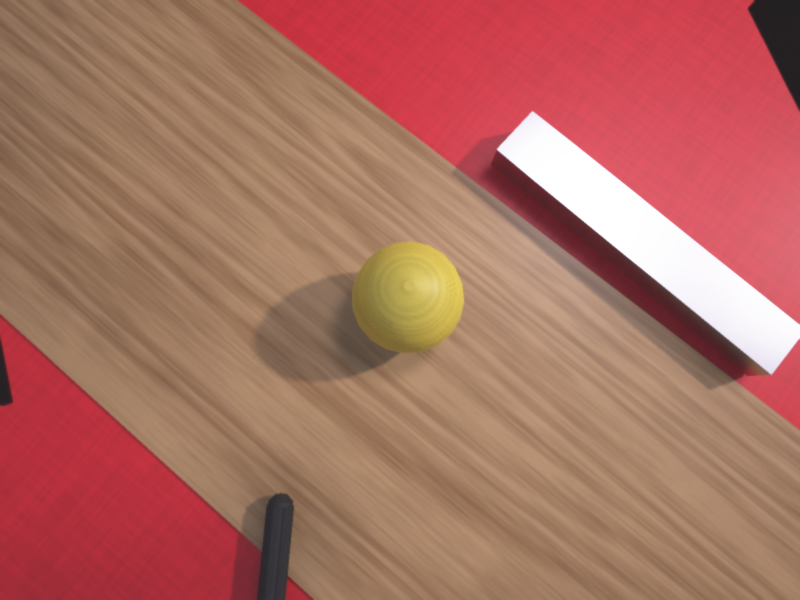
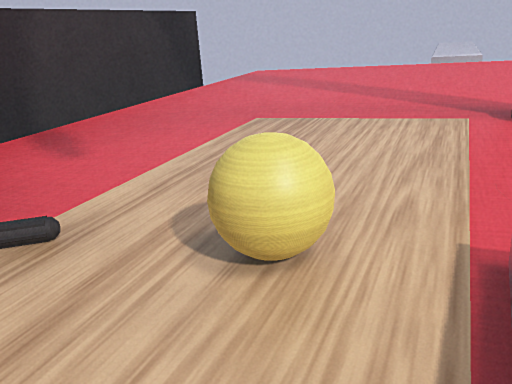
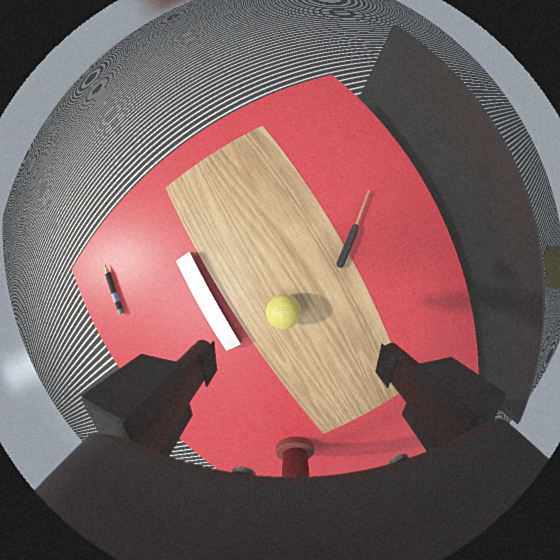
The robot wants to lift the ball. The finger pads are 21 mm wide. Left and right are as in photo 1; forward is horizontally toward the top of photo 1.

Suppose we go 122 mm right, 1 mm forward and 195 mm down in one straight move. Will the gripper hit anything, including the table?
Yes
